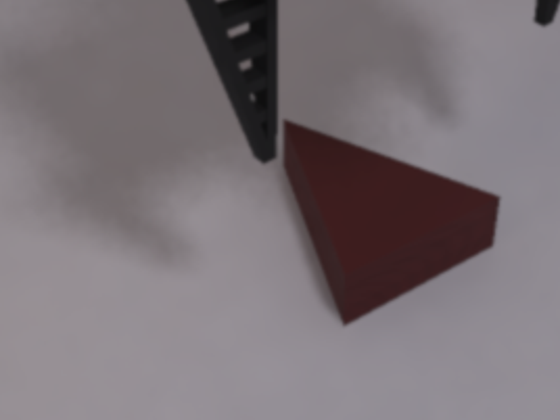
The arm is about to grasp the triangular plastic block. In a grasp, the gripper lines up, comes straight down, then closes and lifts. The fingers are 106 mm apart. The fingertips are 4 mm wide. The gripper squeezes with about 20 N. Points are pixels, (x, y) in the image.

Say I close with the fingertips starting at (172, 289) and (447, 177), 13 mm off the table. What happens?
It's held firmly, and lifts cleanly.
